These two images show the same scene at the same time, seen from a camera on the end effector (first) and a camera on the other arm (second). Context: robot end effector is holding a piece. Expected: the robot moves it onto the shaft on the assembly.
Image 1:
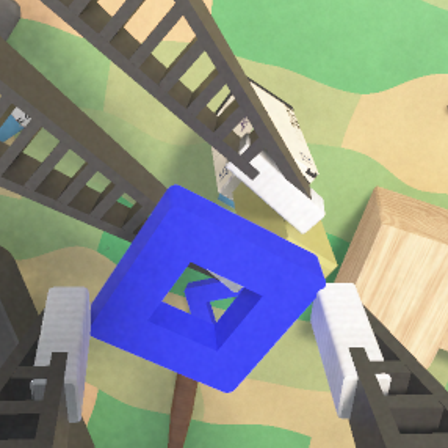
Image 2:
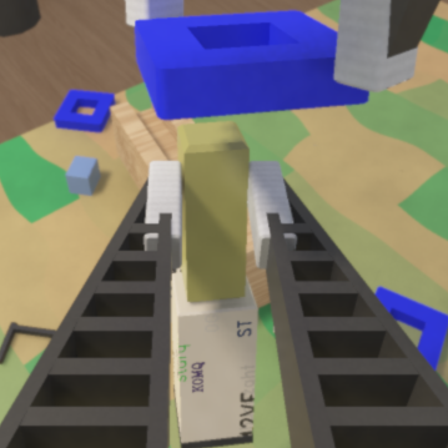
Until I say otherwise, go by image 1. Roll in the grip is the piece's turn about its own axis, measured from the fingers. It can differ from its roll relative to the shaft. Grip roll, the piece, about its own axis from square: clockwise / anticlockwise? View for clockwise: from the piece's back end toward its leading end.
Clockwise
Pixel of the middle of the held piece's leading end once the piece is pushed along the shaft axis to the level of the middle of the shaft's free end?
(196, 222)
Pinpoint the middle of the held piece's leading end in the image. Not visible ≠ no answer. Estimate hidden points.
(202, 282)
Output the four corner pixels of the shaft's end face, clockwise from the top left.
(289, 246), (330, 270), (297, 305), (256, 282)
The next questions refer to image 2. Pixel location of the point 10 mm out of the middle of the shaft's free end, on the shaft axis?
(211, 96)
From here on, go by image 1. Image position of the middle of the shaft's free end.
(293, 276)
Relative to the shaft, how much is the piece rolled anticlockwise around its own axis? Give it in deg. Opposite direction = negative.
3
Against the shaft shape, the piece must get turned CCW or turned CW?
CW
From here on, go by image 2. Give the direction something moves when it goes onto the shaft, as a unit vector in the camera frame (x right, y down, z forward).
[0.02, 0.92, 0.40]
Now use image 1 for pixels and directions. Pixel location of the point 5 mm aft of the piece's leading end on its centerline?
(203, 297)
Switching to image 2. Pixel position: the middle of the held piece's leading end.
(239, 79)
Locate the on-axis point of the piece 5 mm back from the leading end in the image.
(239, 53)
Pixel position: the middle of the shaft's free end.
(211, 132)
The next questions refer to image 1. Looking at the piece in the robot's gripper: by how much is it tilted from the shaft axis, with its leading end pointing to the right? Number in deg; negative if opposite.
0
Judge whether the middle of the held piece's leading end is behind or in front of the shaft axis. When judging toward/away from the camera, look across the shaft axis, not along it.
In front
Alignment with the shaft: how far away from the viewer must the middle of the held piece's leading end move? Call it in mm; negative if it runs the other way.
21.5
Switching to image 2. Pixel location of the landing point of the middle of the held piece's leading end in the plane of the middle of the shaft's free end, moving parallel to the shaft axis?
(236, 189)
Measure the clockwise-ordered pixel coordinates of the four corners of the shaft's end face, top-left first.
(182, 124), (232, 121), (242, 141), (189, 145)
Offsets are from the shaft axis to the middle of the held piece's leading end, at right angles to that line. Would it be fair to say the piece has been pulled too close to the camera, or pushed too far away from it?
pulled
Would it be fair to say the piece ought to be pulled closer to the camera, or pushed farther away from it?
pushed
